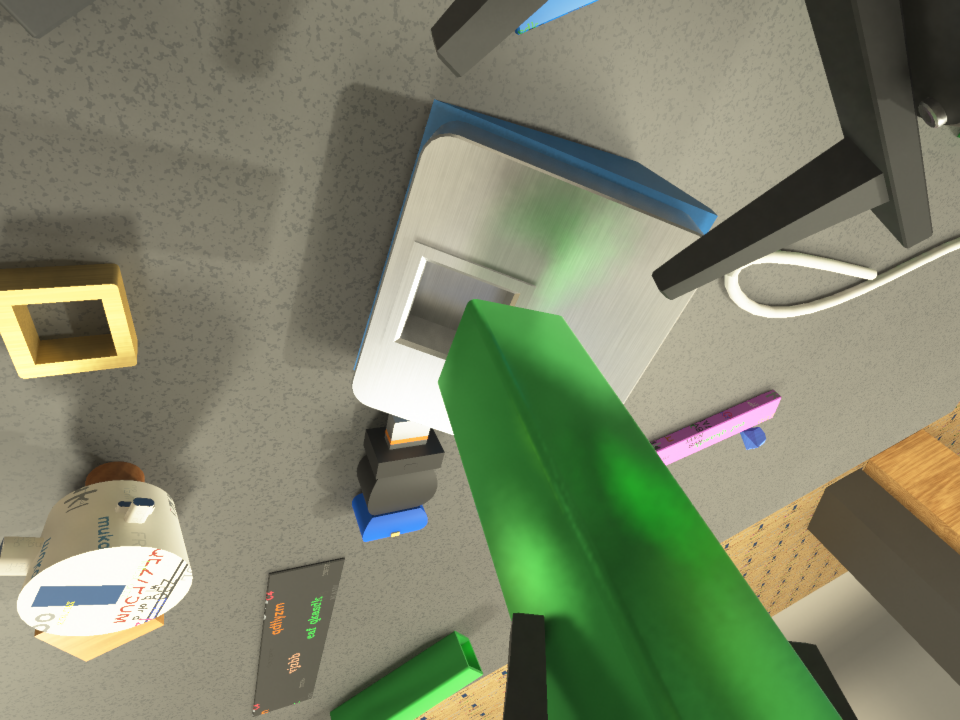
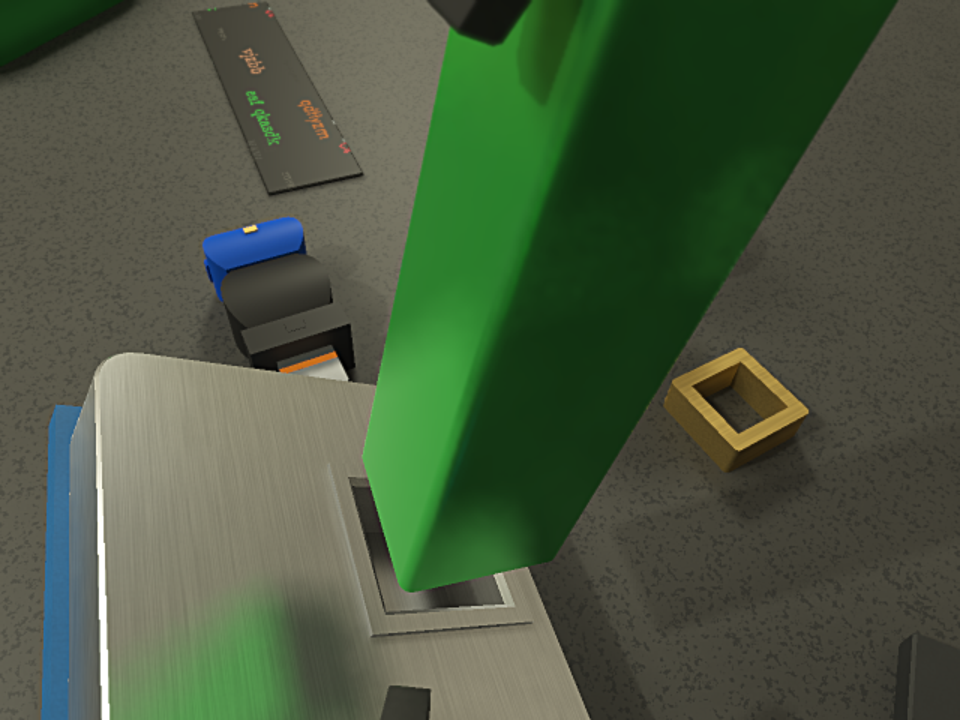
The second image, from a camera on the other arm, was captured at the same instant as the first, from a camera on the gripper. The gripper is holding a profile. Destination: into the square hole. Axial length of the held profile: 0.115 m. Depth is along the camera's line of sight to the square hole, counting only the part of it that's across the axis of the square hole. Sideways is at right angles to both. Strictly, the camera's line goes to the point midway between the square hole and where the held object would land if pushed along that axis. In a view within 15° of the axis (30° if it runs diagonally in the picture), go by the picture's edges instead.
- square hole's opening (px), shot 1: (454, 318)
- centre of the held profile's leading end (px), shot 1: (500, 352)
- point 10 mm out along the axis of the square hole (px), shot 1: (451, 332)
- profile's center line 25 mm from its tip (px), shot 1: (527, 408)
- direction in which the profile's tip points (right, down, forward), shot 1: [-0.25, -0.58, 0.78]
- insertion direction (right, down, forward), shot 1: [0.08, -0.52, 0.85]
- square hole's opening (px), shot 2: (431, 541)
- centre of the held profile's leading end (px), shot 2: (457, 503)
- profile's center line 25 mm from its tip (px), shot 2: (489, 421)
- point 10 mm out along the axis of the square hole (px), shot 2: (453, 516)
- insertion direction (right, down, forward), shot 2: [-0.51, 0.68, 0.53]
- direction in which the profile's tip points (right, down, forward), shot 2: [-0.23, 0.67, 0.71]
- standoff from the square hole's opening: 28.5 mm
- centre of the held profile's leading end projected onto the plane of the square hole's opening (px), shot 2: (389, 583)
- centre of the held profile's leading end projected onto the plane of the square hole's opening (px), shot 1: (504, 308)
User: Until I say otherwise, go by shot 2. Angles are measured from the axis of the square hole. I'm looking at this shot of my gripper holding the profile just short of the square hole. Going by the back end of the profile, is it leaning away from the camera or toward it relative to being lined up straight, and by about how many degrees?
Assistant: Toward the camera, 16°
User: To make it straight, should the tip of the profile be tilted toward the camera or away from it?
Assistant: The tip should be tilted 16° toward the camera.
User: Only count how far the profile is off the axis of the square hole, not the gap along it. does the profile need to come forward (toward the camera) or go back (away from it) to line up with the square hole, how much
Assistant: back, 17.0 mm
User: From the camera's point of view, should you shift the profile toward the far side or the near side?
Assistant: The far side
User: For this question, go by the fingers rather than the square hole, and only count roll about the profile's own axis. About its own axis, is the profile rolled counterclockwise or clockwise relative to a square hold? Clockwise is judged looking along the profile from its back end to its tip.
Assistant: clockwise
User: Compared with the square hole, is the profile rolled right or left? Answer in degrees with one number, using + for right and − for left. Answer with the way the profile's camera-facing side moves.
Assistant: 1
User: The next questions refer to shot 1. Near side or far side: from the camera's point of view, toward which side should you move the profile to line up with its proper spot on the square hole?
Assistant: Far side
